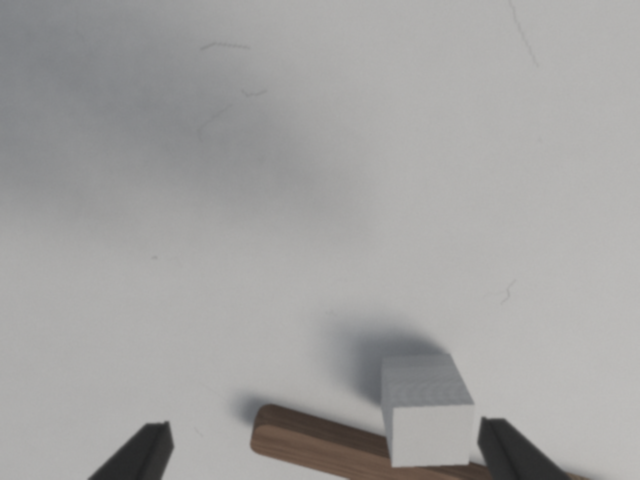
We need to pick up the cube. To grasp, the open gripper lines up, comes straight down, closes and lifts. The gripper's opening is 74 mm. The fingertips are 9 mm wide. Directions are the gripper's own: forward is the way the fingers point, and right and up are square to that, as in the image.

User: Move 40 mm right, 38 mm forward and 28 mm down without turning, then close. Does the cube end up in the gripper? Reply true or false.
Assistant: false

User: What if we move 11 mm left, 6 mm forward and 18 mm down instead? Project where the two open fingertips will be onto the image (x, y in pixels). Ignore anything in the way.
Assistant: [149, 467] and [421, 463]

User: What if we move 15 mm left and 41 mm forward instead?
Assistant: [168, 335] and [387, 332]
